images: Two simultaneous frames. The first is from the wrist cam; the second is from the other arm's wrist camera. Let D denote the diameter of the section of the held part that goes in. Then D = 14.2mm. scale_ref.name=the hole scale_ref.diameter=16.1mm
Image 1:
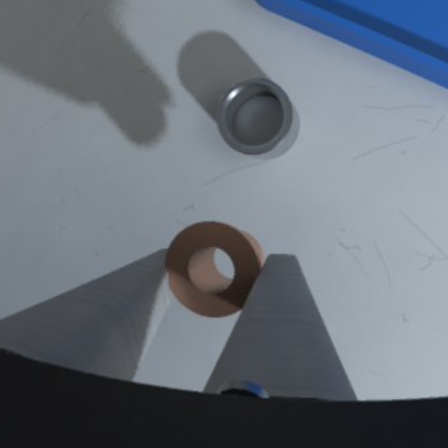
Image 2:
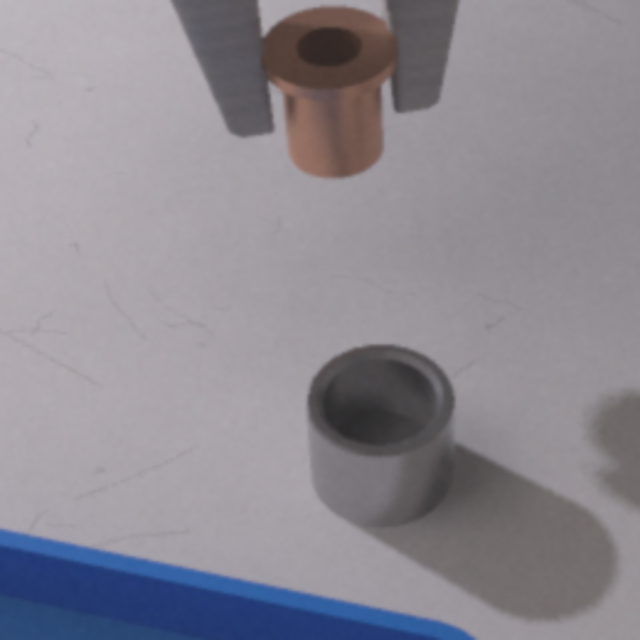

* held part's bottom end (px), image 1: [233, 259]
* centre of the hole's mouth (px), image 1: [253, 115]
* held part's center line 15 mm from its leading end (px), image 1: [215, 268]
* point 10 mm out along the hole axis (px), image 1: [245, 108]
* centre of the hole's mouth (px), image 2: [379, 397]
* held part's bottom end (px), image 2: [335, 146]
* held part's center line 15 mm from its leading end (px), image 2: [330, 64]
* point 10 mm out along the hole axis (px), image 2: [378, 348]
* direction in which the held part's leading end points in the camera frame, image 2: [0.04, 0.68, 0.73]
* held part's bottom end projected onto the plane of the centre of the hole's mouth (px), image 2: [339, 223]
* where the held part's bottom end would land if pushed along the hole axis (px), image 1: [248, 252]
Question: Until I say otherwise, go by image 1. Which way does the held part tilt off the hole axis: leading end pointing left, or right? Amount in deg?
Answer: left, 1°
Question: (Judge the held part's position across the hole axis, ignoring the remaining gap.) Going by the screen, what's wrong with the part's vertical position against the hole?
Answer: It's low
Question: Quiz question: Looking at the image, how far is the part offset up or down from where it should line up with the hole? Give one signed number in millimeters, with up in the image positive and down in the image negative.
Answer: -36.1 mm
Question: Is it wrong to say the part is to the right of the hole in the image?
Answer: Yes
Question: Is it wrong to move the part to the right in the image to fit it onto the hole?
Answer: No
